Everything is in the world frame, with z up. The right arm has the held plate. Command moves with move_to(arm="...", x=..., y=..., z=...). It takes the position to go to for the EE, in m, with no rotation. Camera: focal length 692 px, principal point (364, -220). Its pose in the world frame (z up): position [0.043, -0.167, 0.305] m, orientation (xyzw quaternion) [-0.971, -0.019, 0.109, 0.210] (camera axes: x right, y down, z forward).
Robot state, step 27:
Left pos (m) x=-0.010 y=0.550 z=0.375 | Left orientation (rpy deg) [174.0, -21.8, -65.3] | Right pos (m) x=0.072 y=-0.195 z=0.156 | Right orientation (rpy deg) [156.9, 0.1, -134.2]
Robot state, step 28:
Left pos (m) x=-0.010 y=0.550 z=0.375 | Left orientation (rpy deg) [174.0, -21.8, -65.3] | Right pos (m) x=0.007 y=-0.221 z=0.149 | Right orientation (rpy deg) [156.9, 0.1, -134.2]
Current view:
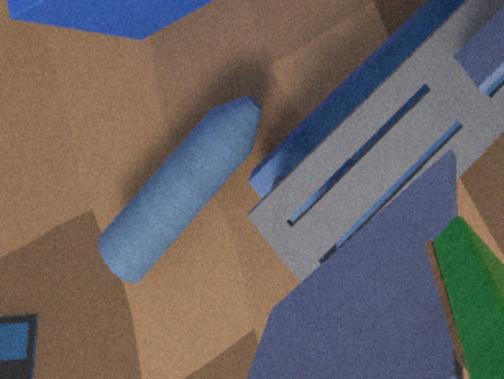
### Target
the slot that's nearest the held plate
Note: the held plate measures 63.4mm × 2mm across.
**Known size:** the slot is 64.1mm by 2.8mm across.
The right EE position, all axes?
x=0.007 y=-0.221 z=0.149
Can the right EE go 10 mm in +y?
move_to(arm="right", x=0.007, y=-0.211, z=0.149)
